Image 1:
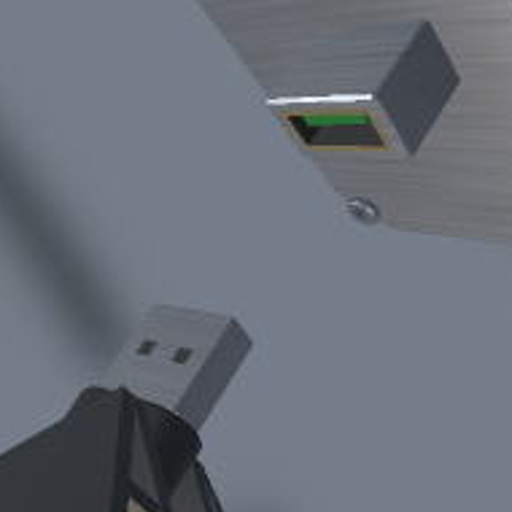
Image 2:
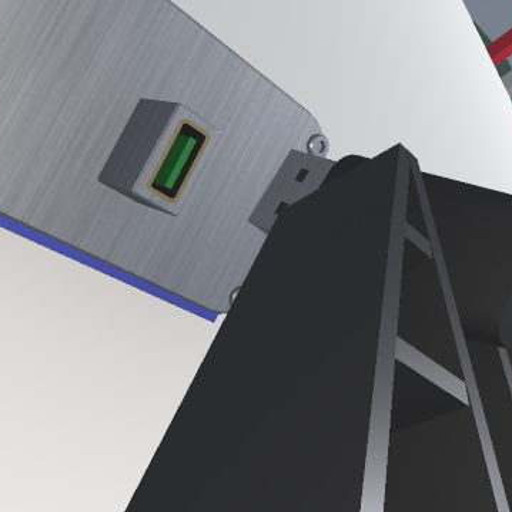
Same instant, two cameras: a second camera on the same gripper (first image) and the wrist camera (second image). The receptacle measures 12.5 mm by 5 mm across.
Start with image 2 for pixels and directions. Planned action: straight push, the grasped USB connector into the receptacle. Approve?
No. Swing the grasped USB connector's back end 3° up in the image, pivoting on its tip. Roll it 4° counterclockwise, as seen from its back end. Move the grasped USB connector 0.8 mm up in the image. Then push it straight in.
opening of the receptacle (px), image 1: (335, 130)
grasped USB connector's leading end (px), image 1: (203, 322)
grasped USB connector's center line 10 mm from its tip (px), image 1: (153, 398)
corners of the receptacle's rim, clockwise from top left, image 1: (286, 115), (366, 113), (386, 146), (307, 145)
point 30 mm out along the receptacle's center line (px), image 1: (201, 323)
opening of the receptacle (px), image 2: (178, 161)
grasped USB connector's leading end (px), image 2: (279, 192)
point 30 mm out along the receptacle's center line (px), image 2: (279, 186)
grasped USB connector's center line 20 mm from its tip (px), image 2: (370, 224)
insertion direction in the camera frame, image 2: [-0.64, -0.23, 0.74]
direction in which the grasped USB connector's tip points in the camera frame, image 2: [-0.62, -0.28, 0.74]
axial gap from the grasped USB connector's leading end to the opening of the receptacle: 30.0 mm
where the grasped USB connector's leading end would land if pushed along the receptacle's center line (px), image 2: (178, 165)
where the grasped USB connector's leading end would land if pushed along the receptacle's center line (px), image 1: (338, 127)
